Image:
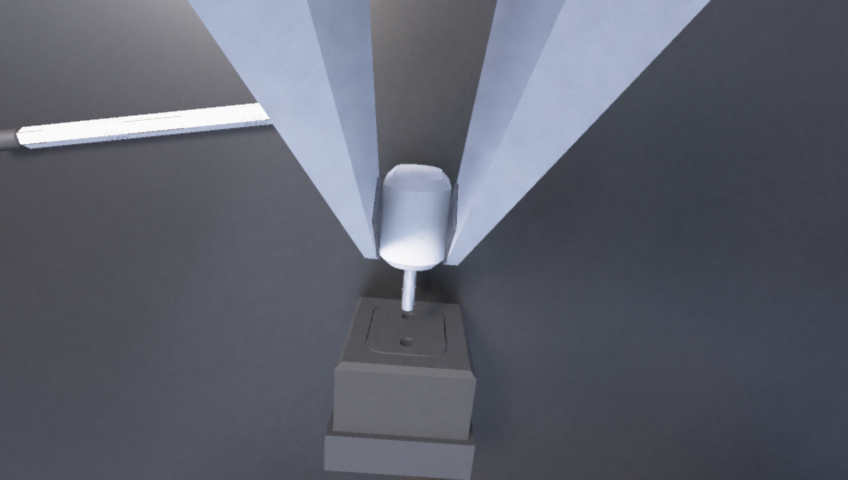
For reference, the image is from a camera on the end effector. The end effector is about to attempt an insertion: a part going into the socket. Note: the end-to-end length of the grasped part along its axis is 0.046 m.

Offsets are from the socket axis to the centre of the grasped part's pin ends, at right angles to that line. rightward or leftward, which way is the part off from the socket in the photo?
leftward

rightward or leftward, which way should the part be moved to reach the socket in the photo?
rightward

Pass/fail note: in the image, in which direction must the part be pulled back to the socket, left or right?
Right

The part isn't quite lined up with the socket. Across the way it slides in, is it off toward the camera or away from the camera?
away

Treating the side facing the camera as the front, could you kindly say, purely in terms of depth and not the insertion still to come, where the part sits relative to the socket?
Behind it

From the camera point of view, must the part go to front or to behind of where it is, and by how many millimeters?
To front, 2.4 mm
